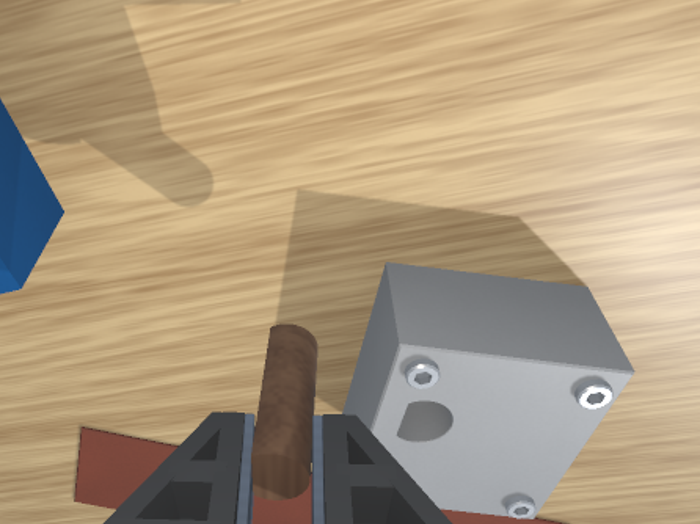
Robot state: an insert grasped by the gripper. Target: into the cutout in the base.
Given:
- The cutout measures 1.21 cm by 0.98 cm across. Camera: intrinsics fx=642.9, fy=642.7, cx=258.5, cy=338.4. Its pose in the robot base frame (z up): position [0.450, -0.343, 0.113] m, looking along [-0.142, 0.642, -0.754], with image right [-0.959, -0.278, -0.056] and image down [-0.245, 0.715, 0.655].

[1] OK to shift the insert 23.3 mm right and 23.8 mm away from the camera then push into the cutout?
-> No. Tilt the insert's back end 3° right, pivoting on its leading end. Twist it 8° clockwise, as seen from its back end. Then make that move, and slide it straight in.
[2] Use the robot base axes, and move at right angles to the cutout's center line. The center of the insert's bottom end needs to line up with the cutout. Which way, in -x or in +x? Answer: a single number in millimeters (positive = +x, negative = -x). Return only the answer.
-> -31.3
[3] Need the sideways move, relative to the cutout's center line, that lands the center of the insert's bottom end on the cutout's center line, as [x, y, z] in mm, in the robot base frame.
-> [-31.3, 11.5, 0.0]
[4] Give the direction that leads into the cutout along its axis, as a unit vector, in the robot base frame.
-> [0.00, 0.00, -1.00]
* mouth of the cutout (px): (421, 422)
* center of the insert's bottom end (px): (287, 347)
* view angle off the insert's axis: 41°
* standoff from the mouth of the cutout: 1.3 mm
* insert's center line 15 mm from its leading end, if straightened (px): (285, 409)
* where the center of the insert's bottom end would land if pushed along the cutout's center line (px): (288, 342)
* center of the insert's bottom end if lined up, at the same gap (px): (422, 427)
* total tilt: 3°
